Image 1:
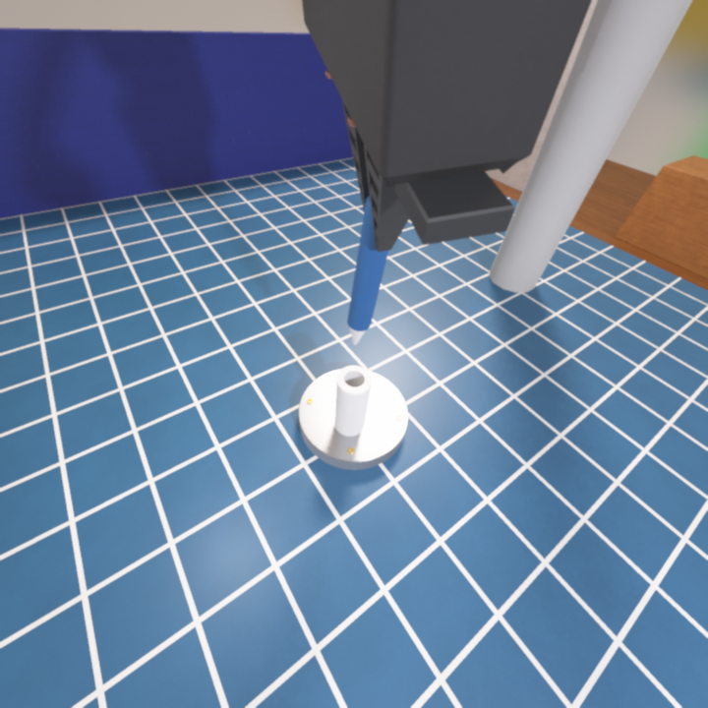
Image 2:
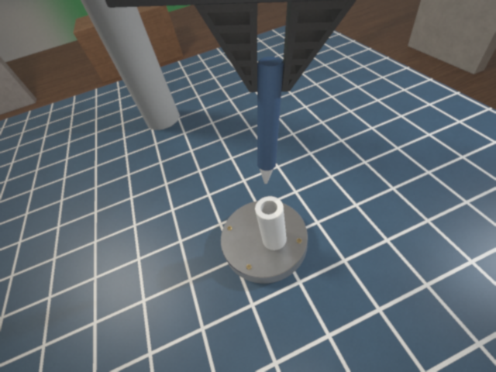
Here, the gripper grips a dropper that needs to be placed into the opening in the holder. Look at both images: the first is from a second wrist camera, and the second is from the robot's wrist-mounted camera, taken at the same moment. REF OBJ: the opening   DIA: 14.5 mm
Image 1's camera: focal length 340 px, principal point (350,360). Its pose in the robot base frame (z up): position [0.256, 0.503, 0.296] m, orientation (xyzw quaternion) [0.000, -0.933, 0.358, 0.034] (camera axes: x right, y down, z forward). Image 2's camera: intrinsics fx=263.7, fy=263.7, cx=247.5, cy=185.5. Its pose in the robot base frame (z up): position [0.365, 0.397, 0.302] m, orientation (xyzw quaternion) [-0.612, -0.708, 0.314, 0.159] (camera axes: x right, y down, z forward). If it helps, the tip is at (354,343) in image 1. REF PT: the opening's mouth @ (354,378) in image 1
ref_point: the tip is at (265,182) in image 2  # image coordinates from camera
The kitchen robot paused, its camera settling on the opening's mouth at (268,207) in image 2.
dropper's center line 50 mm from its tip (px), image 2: (267,126)
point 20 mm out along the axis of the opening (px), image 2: (266,192)

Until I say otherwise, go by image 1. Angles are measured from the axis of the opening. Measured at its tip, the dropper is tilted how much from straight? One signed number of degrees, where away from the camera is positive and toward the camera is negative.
+7°
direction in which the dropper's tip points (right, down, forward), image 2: [0.03, 0.66, 0.75]

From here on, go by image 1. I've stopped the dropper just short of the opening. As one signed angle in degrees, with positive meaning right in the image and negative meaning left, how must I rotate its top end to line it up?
-3°

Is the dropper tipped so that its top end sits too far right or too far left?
right
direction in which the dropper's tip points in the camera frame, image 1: [-0.11, 0.57, 0.82]

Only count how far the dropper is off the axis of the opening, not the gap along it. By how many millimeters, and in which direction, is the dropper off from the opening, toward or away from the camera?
1.7 mm toward the camera

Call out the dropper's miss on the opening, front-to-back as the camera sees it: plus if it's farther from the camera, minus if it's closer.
-1.7 mm
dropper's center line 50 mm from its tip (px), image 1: (367,278)
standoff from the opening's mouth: 35.1 mm

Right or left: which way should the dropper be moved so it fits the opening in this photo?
right

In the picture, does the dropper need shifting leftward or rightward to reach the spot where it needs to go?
It needs shifting rightward.
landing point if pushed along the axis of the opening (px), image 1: (351,380)
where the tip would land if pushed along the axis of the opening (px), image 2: (270,209)
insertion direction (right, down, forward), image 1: [-0.06, 0.67, 0.74]
